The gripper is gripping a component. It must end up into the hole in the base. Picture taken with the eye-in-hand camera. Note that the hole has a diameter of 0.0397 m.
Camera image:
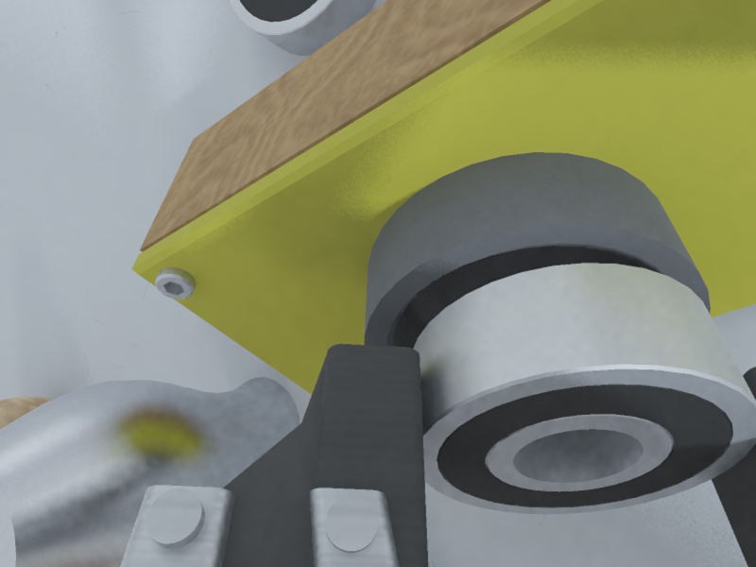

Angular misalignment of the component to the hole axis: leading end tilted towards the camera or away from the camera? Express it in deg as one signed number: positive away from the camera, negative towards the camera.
0

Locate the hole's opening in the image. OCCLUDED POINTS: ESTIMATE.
(527, 349)

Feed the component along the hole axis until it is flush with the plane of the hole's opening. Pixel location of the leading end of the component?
(546, 337)

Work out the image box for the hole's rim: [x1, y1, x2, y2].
[393, 252, 674, 414]

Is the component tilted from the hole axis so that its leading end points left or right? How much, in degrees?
0°

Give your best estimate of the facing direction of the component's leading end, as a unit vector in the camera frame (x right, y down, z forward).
[0.02, -0.74, 0.68]

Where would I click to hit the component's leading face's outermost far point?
(565, 427)

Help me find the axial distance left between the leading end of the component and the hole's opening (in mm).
4.4 mm

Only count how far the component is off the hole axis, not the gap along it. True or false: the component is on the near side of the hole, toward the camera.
True

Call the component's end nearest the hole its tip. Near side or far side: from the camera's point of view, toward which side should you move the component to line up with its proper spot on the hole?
Far side

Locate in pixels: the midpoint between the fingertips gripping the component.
(565, 390)

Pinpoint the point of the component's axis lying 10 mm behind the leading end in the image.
(569, 431)

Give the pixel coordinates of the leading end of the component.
(552, 363)

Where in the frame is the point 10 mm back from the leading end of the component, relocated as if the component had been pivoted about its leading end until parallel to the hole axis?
(569, 431)

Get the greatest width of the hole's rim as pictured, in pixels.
284 px

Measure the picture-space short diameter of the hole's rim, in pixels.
159 px

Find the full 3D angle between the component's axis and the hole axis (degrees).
0°
